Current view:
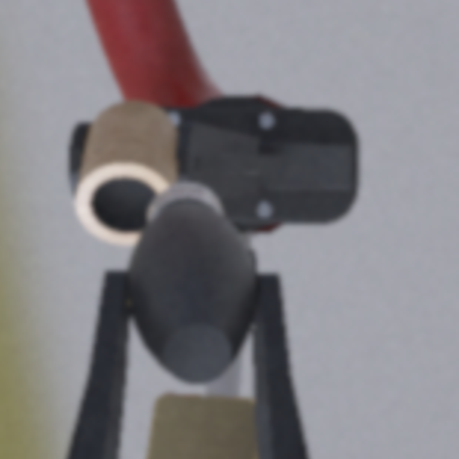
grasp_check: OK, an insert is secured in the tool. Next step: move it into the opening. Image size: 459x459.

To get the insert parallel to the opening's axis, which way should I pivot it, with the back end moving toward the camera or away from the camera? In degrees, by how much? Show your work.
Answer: If it were straight, the insert would be seen about 36° from end-on
It's seen about 19° from end-on
Its back end leans 36 - 19 = 17° toward the camera, so its tip points away from the camera
Final answer: 17 deg away

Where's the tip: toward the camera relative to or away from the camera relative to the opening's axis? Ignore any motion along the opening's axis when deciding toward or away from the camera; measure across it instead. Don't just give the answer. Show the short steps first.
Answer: Tip at [185, 217], opening at [125, 205]
Gap along the axis ≈ 24.0 mm
Pushed straight in, it lands at [188, 147]
Its miss has a component of 63.5 px toward the camera
Scale that way ≈ 4.01 px/mm
Offset = 63.5 / 4.01 = 15.8 mm
Final answer: Toward

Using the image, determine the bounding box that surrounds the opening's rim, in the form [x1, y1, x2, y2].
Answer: [89, 175, 161, 234]

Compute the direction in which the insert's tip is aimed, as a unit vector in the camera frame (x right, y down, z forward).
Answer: [-0.04, -0.31, 0.95]

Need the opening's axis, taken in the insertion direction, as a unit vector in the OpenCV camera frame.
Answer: [0.01, -0.58, 0.82]

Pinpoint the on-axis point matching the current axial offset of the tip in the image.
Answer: [116, 279]

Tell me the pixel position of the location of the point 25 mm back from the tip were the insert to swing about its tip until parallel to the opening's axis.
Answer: [182, 311]
